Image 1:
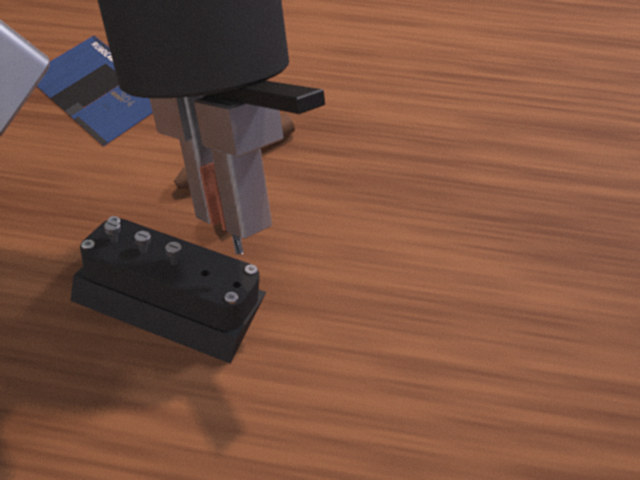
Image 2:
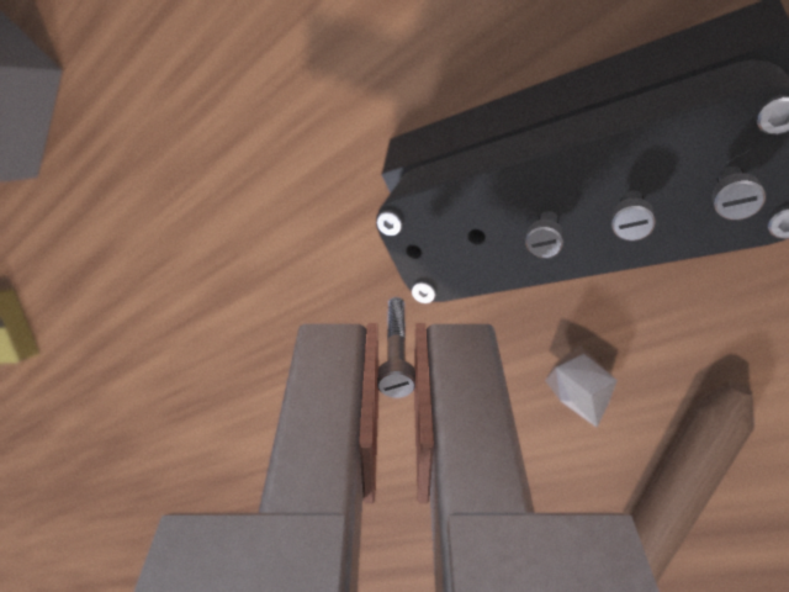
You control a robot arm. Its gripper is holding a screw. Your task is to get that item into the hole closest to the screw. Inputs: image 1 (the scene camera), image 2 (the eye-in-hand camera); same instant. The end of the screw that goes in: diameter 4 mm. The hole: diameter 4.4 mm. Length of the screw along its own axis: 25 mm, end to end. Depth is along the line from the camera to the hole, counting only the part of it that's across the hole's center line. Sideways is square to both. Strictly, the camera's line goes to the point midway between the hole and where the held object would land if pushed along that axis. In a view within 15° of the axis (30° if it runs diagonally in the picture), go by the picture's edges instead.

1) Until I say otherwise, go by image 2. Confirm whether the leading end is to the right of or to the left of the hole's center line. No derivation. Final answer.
Right
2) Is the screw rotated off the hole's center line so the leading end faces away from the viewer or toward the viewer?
Away
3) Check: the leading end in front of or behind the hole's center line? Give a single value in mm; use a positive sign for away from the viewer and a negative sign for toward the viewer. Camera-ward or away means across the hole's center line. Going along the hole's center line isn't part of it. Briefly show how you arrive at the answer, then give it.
Image 2: leading end at (396, 302), hole at (413, 251)
Image 1: leading end at (239, 252), hole at (236, 284)
Let g be the gap along the axis, d the offset away from image 2's camera, and s the offset to the right in image 2
s ≈ 2.1 mm
In image 2 it looks 12.3 mm out along the axis: 0.61 g + 0.8 d - 0.01 s = 12.3
In image 1 it looks 0.5 mm across the axis (right is positive): 0.95 d - 0.3 s = 0.5
Solving: g = 18.6 mm, d = 1.2 mm
=> 1.2
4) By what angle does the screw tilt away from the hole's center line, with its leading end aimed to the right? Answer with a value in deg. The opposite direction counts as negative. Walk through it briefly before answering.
Leading end at (396, 302)
20 mm back along its center line: (396, 365)
If it were straight, that would be at (365, 362)
The difference has a component of 28.8 px to the right
At about 4.93 px/mm, that's 28.8 / 4.93 = 5.8 mm
Its back end leans asin(5.8 / 20) = 17° that way, so its leading end points to the left
=> -17
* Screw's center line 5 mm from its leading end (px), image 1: (237, 243)
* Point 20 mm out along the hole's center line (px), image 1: (238, 254)
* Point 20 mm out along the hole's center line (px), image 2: (388, 298)
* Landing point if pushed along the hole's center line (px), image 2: (419, 258)
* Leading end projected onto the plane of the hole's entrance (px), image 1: (238, 281)
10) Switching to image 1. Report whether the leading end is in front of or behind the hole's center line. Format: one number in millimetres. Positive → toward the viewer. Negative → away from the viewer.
-2.4
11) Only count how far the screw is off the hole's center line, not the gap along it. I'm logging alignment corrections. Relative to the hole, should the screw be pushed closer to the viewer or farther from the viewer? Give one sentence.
It should be pushed closer to the viewer.
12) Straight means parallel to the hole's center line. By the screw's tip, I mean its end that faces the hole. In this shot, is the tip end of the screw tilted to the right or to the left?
It's tilted to the right.
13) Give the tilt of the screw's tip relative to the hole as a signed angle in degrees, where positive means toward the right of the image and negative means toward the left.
+12°
